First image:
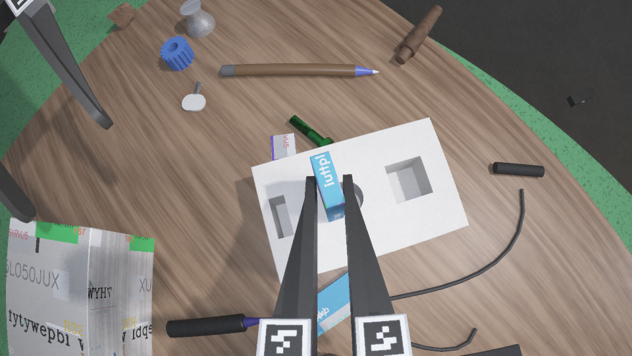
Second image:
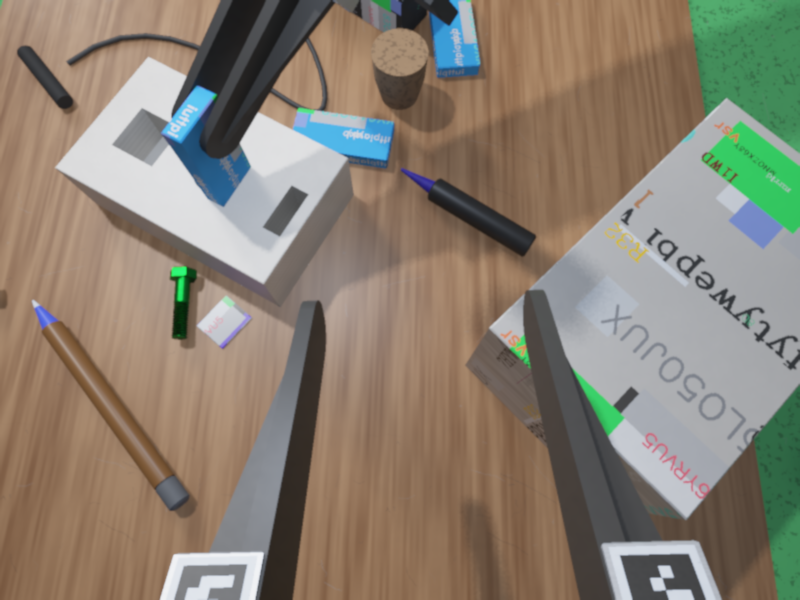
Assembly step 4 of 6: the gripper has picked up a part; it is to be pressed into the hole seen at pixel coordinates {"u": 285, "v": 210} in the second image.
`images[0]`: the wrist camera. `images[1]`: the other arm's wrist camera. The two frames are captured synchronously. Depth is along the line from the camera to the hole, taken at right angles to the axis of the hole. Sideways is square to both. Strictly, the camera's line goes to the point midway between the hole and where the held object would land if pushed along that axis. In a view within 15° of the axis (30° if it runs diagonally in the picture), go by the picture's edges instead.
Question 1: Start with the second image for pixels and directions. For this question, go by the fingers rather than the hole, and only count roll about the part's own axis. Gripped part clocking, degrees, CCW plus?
+15°

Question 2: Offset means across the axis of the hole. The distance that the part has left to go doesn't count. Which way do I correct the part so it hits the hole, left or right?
right

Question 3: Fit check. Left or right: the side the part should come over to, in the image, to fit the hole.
Right

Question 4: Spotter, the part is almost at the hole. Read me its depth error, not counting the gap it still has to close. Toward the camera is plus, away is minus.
-26 mm

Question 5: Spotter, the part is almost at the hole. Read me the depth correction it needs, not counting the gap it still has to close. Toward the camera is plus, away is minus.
+26 mm
